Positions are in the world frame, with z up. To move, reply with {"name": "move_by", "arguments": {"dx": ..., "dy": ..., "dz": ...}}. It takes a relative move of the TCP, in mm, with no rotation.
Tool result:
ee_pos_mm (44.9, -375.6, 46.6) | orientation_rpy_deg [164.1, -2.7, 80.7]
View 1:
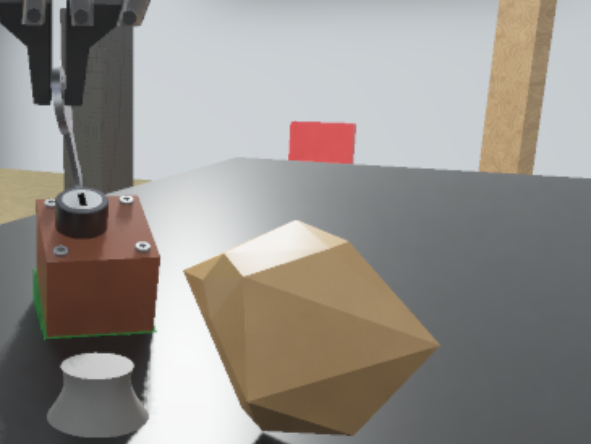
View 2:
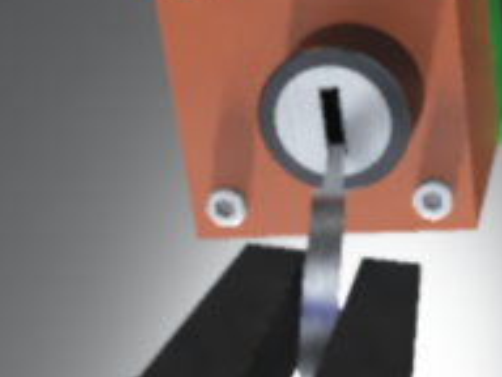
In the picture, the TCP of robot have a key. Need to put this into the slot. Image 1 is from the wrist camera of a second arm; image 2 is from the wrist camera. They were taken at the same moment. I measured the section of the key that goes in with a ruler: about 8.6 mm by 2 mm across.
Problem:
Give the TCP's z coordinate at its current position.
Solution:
46.6
